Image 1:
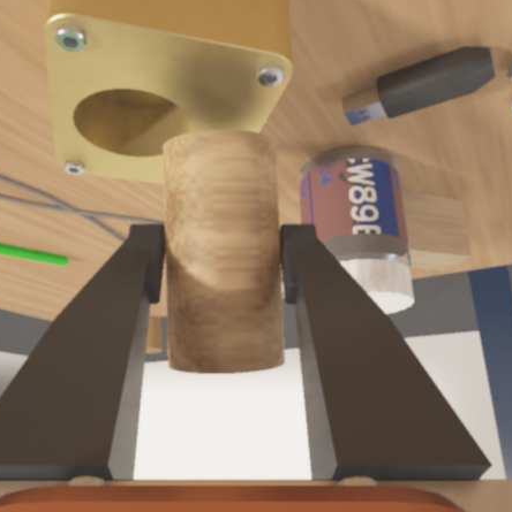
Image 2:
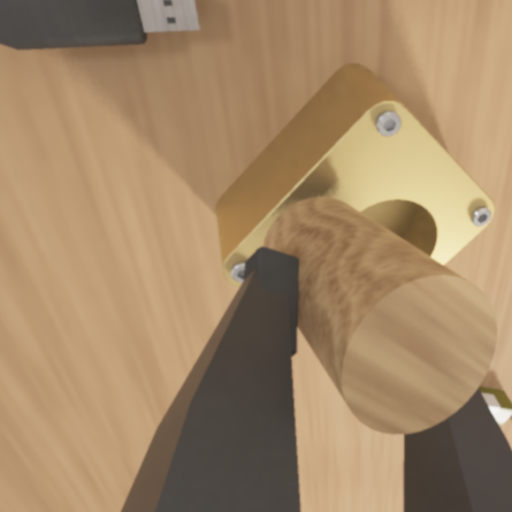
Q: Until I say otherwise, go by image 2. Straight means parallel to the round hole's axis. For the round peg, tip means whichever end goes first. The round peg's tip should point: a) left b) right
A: b
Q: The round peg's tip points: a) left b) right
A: a
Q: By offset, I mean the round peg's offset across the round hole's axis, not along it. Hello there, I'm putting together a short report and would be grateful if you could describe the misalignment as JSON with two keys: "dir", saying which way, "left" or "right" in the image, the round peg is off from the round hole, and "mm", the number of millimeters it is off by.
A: {"dir": "left", "mm": 17.1}
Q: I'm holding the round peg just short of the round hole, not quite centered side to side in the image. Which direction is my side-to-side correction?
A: Rightward.
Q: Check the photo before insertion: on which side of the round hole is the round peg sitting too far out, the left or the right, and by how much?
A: The left, 17.1 mm
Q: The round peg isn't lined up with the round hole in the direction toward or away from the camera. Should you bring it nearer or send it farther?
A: Farther
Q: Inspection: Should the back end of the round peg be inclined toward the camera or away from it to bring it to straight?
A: The back end should be inclined 12° away from the camera.
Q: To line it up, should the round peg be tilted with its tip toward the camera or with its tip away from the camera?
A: Tilt it 12° with its tip toward the camera.
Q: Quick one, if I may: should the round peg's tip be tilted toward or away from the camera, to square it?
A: Toward
